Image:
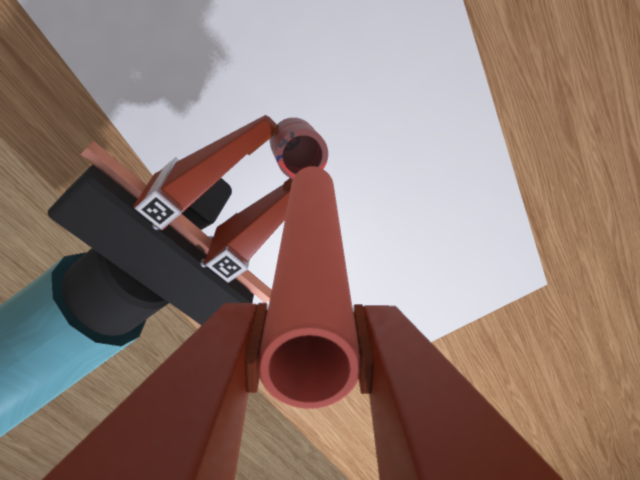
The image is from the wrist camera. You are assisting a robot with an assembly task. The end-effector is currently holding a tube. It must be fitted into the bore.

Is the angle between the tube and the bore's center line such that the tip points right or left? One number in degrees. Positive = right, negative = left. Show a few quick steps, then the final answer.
Tip at (312, 187)
50 mm back along its center line: (311, 228)
If it were straight, that would be at (342, 237)
The difference has a component of 29.8 px left
At about 3.01 px/mm, that's 29.8 / 3.01 = 9.9 mm
Its rear end leans asin(9.9 / 50) = 11° that way, so its tip points right
Answer: 11
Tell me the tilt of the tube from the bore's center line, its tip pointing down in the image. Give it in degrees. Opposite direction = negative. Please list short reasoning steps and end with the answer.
Tip at (312, 187)
50 mm back along its center line: (311, 228)
If it were straight, that would be at (342, 237)
The difference has a component of 10.2 px up in the image
At about 2.79 px/mm, that's 10.2 / 2.79 = 3.7 mm
Its rear end leans asin(3.7 / 50) = 4° that way, so its tip points down in the image
Answer: 4
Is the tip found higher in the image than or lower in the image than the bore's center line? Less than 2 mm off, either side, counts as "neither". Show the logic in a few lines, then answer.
Tip at (312, 187), bore at (302, 155)
Gap along the axis ≈ 26.3 mm
Pushed straight in, it lands at (302, 169)
Its miss has a component of 14.0 px down in the image
Scale that way ≈ 2.06 px/mm
Offset = 14.0 / 2.06 = 6.8 mm
Answer: lower
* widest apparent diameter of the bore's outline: 41 px
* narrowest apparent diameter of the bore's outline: 39 px
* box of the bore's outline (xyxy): [282, 135, 322, 174]
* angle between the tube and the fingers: 0 deg
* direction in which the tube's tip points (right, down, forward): [-0.01, -0.37, 0.93]
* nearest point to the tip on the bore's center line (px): (313, 172)
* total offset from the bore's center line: 6.8 mm
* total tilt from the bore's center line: 12 deg
